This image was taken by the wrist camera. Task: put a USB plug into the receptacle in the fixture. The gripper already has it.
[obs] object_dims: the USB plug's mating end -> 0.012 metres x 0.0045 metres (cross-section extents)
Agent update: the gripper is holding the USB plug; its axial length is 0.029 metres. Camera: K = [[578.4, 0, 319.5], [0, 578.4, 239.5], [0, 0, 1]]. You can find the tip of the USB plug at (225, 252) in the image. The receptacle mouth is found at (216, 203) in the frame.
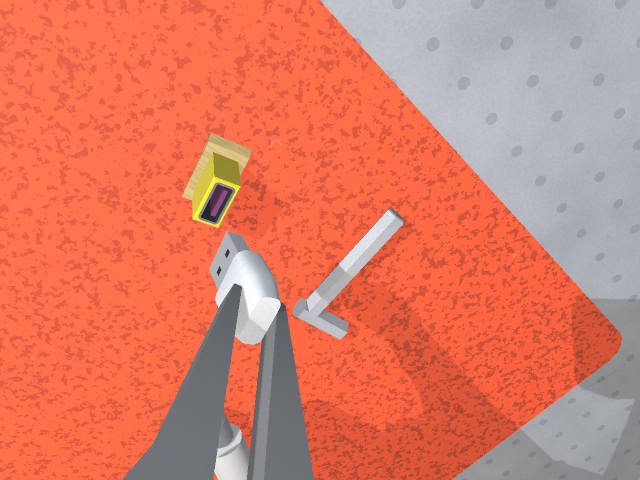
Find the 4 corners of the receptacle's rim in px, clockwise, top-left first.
(217, 184), (233, 189), (215, 222), (200, 217)

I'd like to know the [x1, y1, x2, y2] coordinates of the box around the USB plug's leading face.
[208, 230, 242, 272]

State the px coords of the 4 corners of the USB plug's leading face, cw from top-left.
(226, 230), (242, 234), (224, 272), (208, 269)

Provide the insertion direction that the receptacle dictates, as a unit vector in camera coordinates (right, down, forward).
[-0.17, -0.58, 0.79]

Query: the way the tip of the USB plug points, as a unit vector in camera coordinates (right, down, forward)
[-0.39, -0.51, 0.77]

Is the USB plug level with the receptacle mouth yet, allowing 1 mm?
No

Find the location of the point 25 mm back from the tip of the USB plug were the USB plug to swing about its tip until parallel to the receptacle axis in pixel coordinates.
(229, 319)

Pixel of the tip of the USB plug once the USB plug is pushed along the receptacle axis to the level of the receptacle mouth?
(221, 202)

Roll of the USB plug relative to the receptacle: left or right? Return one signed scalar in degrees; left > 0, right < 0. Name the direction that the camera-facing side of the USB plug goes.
0

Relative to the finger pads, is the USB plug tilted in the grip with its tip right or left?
Left

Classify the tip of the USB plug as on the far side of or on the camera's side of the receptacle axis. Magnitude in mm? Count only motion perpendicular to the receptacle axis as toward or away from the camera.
Camera's side, 0.5 mm

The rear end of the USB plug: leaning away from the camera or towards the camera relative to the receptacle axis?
Towards

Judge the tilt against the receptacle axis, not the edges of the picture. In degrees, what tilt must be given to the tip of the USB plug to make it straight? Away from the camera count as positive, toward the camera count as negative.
-4°

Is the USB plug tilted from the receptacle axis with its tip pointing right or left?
Left

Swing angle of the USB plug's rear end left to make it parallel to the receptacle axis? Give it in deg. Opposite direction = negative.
13
